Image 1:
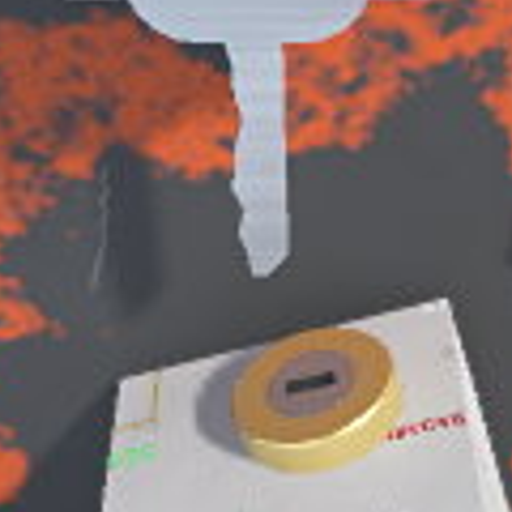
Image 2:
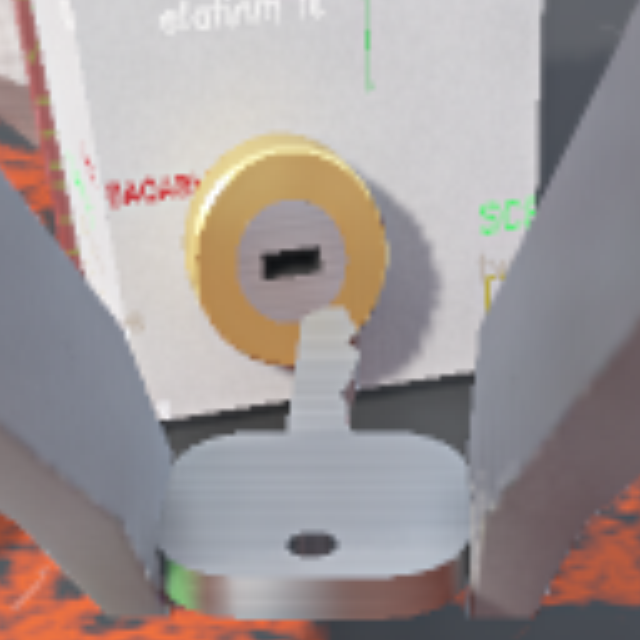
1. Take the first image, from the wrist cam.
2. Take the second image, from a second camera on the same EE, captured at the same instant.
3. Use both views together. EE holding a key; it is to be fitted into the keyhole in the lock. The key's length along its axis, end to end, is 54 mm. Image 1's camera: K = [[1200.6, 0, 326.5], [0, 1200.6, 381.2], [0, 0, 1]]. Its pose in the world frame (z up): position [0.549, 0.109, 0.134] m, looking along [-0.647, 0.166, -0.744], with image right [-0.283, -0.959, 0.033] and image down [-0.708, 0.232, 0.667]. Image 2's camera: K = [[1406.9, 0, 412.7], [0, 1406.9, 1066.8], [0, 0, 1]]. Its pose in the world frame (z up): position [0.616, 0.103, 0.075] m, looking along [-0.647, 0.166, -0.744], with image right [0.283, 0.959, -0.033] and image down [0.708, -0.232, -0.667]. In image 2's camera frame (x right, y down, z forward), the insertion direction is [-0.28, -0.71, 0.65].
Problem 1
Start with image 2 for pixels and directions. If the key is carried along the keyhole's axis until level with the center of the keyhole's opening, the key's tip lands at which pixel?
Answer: (291, 253)

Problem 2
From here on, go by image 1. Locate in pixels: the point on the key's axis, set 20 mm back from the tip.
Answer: (254, 117)

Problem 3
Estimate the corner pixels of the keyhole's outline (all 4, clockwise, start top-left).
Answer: (286, 381), (335, 369), (336, 383), (286, 395)

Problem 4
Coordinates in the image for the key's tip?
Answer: (261, 268)

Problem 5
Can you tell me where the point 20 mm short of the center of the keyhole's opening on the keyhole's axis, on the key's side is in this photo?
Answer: (261, 263)

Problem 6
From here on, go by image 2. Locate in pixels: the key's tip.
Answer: (336, 319)

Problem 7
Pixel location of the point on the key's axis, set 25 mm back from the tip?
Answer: (326, 429)

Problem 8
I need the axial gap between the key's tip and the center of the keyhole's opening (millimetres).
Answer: 20 mm

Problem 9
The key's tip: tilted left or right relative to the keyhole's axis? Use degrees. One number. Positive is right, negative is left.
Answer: +16

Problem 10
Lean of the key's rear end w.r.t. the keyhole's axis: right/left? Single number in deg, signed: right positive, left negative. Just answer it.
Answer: -16

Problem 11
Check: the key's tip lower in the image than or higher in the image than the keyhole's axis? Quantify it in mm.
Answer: higher, 1 mm

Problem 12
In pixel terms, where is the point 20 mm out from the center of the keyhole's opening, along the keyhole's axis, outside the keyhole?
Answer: (336, 329)

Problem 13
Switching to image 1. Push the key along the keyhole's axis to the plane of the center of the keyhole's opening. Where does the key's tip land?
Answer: (311, 388)

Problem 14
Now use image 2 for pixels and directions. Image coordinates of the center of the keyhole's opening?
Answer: (291, 263)

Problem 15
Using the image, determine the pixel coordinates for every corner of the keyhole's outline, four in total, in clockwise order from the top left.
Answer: (260, 253), (320, 245), (322, 272), (263, 280)

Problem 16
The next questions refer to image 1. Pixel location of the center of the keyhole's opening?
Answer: (311, 382)
